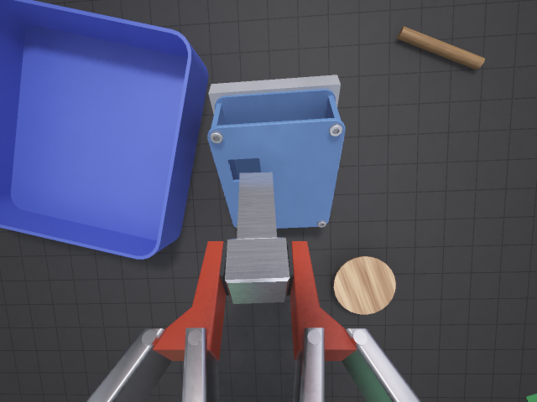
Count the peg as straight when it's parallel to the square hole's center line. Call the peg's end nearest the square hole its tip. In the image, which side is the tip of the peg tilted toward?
Left

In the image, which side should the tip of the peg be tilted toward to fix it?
Right

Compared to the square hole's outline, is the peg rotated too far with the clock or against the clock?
with

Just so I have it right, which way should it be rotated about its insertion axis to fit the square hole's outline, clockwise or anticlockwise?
Anticlockwise

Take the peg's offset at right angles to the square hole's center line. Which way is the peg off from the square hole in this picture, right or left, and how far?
Right, 6.9 mm

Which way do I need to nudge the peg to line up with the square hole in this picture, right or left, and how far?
Left, 6.9 mm
